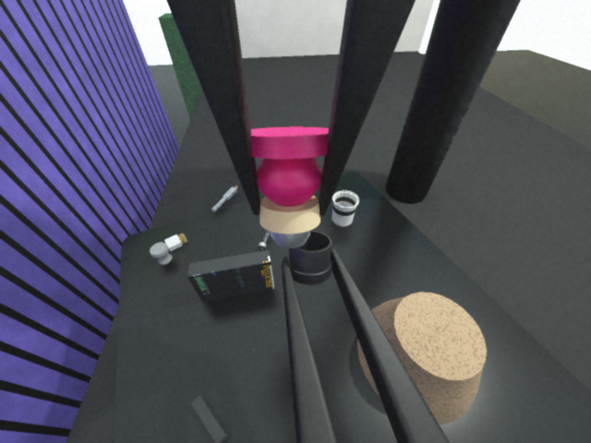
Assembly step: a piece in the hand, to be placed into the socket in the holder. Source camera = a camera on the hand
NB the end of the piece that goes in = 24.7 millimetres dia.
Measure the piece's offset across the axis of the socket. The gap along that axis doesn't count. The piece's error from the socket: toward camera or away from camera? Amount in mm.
Toward camera, 2 mm.

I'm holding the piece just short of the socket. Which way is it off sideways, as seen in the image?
Left.

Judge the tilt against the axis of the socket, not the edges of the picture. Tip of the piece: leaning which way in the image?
Right

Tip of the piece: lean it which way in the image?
Left
